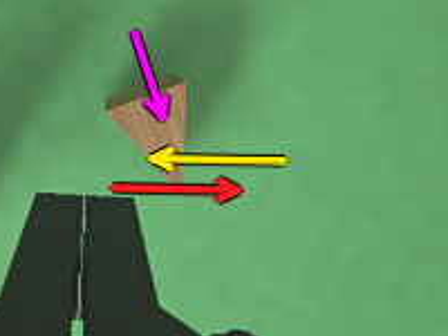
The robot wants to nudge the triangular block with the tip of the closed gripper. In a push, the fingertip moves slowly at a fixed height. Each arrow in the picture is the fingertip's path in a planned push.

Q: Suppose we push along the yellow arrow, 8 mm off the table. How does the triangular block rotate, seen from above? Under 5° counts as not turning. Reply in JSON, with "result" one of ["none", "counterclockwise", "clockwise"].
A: {"result": "clockwise"}
